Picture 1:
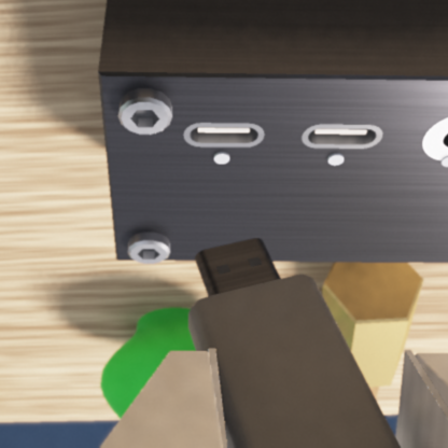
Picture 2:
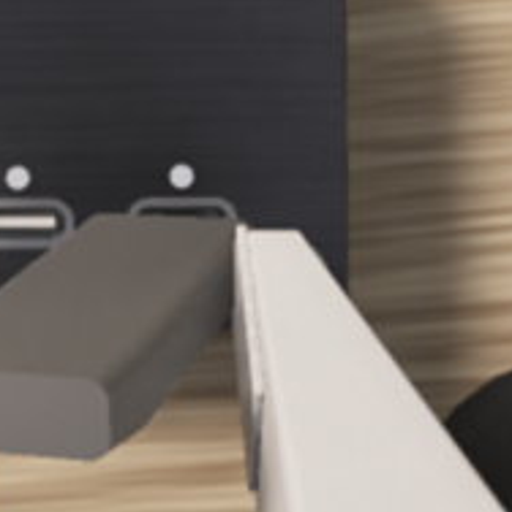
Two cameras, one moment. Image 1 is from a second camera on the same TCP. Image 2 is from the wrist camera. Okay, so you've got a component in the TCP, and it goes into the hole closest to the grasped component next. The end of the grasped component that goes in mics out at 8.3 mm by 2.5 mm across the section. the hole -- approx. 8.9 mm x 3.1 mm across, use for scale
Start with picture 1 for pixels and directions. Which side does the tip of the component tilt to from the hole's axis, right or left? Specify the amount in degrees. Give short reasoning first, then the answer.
Tip at (228, 249)
20 mm back along its center line: (298, 416)
If it were straight, that would be at (239, 432)
The difference has a component of 60.1 px right
At about 10.76 px/mm, that's 60.1 / 10.76 = 5.6 mm
Its rear end leans asin(5.6 / 20) = 16° that way, so its tip points left
Final answer: Left, 16°
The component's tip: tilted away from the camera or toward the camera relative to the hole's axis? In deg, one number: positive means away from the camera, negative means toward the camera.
4
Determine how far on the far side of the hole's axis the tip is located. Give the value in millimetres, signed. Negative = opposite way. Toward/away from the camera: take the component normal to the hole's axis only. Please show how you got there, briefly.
Tip at (228, 249), hole at (224, 135)
Gap along the axis ≈ 16.2 mm
Pushed straight in, it lands at (222, 142)
Its miss has a component of 7.7 px away from the camera
Scale that way ≈ 5.09 px/mm
Offset = 7.7 / 5.09 = 1.5 mm
Final answer: 1.5
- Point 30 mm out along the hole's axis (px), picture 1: (238, 361)
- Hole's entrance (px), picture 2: (182, 222)
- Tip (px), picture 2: (191, 229)
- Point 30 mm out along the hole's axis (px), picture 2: (198, 274)
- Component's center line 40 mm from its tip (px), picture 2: (46, 374)
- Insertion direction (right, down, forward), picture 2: [0.05, -0.03, 1.00]
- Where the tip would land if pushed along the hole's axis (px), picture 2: (183, 205)
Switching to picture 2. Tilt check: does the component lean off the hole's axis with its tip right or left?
Right
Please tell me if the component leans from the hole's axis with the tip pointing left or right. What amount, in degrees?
Right, 16°
